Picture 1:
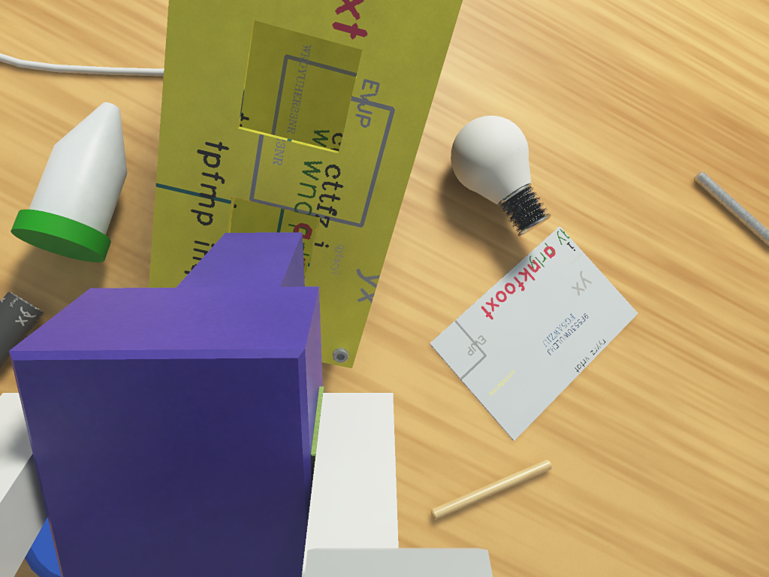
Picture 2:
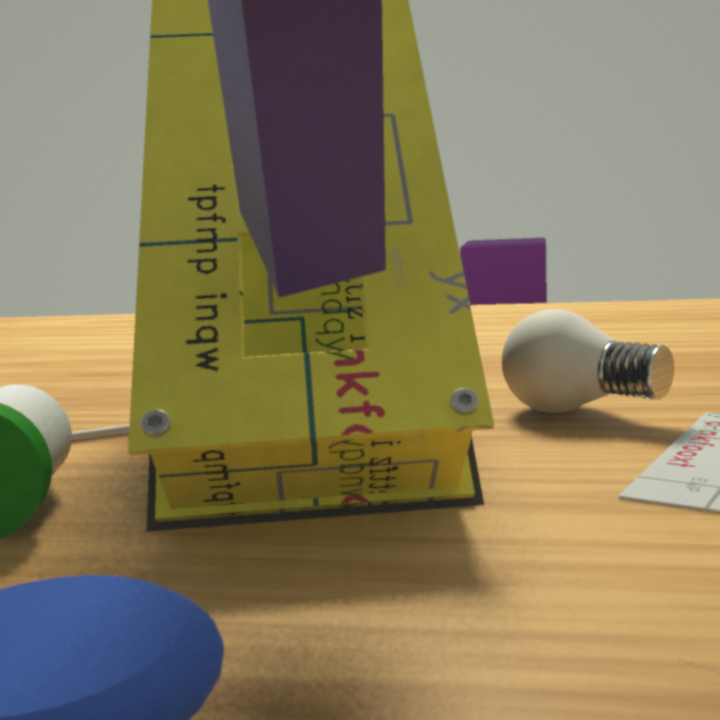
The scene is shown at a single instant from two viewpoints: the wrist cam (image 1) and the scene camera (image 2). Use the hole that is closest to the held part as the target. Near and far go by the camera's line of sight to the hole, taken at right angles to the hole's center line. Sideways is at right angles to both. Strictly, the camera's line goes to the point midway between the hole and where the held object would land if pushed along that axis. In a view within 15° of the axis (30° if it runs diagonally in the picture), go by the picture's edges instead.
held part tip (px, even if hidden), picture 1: (267, 280)
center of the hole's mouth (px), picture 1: (267, 255)
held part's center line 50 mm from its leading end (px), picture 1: (233, 352)
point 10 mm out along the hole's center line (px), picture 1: (262, 270)
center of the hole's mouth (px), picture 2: (301, 288)
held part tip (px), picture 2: (310, 244)
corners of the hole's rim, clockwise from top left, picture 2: (240, 234), (353, 228), (367, 347), (244, 355)
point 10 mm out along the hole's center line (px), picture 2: (300, 260)
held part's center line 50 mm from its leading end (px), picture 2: (290, 17)
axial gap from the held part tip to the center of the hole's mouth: 14.9 mm
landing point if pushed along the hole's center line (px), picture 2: (312, 287)
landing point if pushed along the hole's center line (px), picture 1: (274, 257)

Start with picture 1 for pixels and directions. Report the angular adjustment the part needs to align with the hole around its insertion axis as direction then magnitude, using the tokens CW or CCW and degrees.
CW 14.5

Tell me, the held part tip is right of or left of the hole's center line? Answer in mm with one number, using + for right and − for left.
+2.4

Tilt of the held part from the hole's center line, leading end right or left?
right

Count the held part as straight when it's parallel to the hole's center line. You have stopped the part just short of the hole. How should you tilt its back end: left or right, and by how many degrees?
Right, 3.1°

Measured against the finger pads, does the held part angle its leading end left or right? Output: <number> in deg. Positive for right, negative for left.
-0.9

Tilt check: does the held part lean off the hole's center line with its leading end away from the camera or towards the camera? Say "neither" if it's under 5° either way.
away

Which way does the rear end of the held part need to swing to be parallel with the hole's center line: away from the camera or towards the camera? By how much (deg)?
away, 10.8°

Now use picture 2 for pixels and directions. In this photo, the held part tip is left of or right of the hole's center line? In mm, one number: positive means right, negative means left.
+2.4

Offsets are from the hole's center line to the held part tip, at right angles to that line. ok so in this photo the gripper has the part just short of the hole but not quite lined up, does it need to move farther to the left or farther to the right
farther to the left
